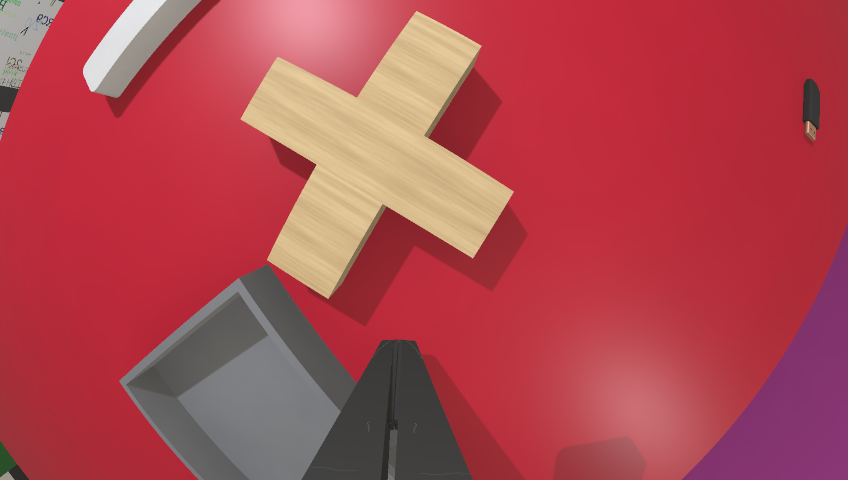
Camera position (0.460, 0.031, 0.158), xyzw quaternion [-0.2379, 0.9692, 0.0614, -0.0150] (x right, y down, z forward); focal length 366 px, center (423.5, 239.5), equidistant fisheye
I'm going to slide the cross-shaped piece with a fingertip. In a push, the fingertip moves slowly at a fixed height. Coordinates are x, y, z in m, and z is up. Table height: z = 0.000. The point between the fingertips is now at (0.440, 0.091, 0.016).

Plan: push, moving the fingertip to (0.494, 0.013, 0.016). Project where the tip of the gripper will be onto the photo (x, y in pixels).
(369, 114)

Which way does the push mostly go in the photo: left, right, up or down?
up

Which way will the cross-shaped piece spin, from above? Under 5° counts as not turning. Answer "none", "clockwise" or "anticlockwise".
none

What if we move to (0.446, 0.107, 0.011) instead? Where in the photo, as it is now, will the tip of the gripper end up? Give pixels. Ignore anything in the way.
(373, 363)

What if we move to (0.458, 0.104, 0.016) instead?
(349, 351)

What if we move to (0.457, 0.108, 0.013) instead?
(348, 357)

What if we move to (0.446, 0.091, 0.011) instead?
(388, 336)

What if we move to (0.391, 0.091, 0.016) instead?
(499, 391)
